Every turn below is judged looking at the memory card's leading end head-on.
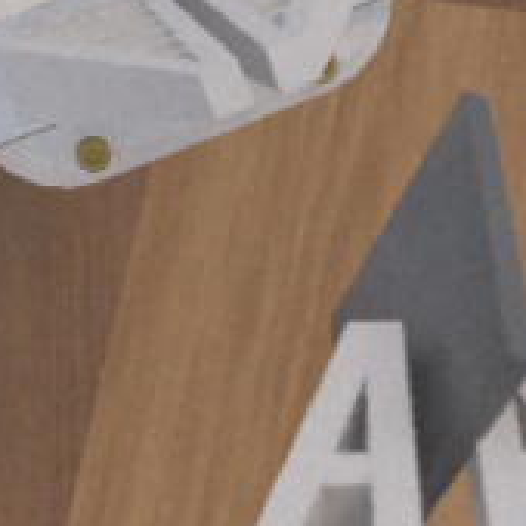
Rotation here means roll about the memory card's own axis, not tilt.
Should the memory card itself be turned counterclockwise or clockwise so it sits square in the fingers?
Clockwise
